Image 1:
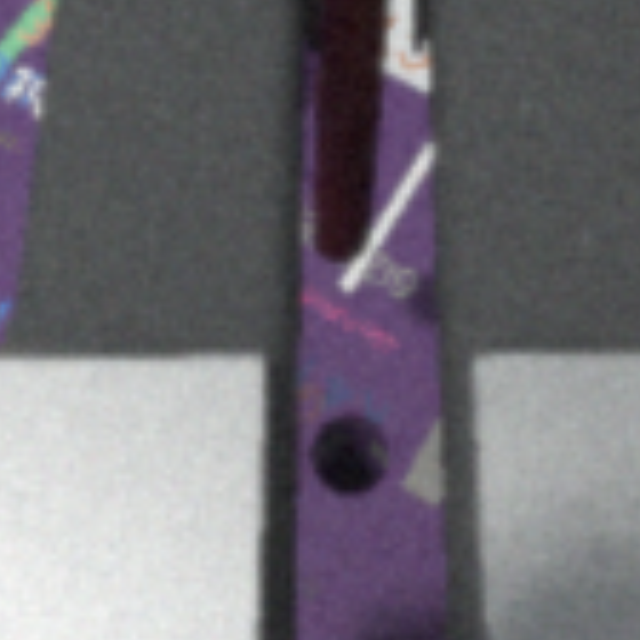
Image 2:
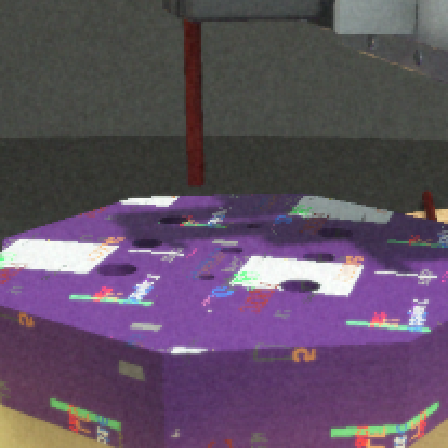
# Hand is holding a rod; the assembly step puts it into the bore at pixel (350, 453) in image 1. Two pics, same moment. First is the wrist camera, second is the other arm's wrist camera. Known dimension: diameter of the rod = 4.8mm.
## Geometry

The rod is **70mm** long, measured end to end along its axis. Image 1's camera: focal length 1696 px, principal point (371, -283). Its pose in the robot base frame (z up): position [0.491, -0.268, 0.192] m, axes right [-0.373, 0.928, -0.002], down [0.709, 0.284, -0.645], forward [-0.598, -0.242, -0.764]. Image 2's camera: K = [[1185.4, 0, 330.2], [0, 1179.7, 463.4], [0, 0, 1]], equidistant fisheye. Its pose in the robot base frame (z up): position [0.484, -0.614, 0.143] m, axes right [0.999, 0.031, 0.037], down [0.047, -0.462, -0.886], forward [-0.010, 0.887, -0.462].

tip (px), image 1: (341, 234)
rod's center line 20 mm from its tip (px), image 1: (348, 113)
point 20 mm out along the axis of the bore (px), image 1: (347, 371)
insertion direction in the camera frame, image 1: [0.00, 0.64, 0.76]
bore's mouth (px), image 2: (231, 249)
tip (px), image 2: (196, 184)
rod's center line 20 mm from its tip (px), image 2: (194, 115)
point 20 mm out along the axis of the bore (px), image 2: (232, 183)
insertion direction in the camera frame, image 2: [-0.04, 0.89, 0.46]
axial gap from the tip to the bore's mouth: 21 mm
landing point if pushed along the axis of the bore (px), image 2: (196, 253)
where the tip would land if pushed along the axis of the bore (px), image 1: (344, 329)

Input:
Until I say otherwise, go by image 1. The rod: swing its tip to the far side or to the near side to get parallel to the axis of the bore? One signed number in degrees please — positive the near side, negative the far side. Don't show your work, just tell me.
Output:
-1

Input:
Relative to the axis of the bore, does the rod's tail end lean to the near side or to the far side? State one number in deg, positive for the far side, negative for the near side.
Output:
1

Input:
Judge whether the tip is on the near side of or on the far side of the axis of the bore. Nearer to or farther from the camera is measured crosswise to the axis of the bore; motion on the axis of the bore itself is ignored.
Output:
far side

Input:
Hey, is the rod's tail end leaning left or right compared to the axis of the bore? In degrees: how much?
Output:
2° right

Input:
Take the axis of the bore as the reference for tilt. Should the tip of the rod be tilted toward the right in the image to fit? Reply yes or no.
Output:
yes

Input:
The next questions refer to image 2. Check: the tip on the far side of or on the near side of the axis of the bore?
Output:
near side

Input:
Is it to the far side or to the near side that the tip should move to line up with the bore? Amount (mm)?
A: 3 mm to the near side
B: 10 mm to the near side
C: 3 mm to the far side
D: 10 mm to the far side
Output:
C
